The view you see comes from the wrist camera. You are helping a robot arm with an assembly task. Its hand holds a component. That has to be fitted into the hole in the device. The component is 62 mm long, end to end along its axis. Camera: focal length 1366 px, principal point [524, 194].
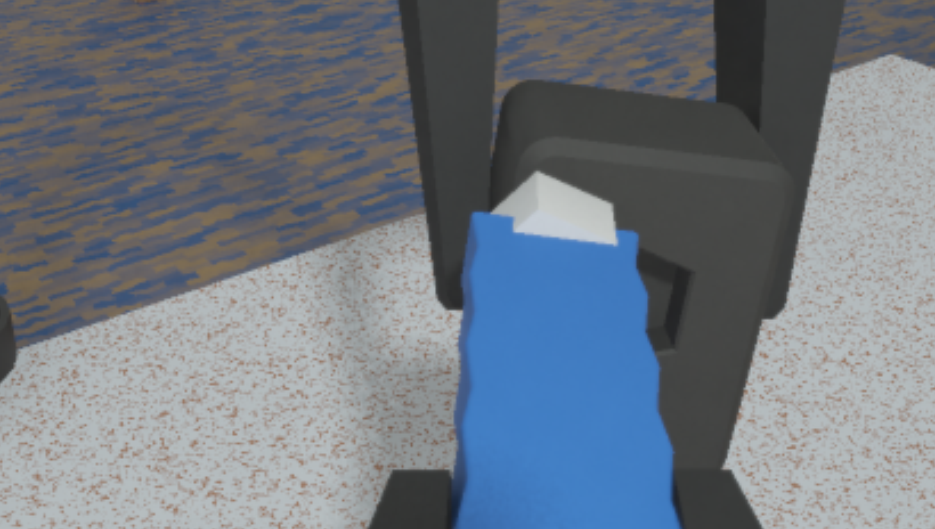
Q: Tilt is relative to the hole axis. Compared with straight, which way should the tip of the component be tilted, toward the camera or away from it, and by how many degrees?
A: Away from the camera, 3.6°

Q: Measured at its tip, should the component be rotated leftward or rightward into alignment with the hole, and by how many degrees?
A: Leftward, 6.9°

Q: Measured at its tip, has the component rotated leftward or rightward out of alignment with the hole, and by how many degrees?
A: Rightward, 6.9°

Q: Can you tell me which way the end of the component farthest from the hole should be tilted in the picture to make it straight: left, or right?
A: Right

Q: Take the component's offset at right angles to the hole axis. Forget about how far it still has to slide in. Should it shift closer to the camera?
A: No

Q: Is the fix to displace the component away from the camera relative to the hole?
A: Yes

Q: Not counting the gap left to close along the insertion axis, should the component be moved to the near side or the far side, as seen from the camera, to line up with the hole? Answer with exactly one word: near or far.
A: far

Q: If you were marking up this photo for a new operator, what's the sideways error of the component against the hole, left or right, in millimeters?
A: Left, 6 mm
